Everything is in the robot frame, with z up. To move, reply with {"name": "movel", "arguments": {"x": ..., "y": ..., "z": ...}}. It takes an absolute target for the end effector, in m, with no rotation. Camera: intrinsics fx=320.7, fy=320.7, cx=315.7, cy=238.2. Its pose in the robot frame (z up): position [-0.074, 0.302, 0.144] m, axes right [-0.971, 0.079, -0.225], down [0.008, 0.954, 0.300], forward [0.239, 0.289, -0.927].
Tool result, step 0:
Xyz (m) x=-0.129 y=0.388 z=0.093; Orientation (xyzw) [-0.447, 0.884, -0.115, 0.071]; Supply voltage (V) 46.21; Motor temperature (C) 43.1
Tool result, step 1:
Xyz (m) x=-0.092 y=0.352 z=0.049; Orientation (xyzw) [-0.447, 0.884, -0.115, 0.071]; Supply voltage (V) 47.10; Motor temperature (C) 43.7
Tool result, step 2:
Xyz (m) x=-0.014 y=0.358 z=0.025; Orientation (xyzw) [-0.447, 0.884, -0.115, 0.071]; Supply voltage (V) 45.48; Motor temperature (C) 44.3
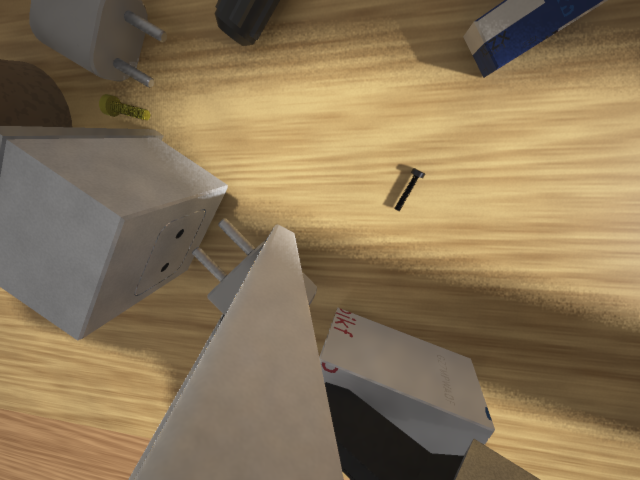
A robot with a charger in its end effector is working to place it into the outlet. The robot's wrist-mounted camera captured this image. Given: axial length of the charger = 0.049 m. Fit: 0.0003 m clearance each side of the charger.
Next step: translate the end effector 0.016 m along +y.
{"name": "movel", "arguments": {"x": -0.014, "y": 0.374, "z": 0.025}}

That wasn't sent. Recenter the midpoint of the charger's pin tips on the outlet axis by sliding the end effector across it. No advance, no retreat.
{"name": "movel", "arguments": {"x": -0.005, "y": 0.370, "z": 0.028}}

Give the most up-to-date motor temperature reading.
44.3 C
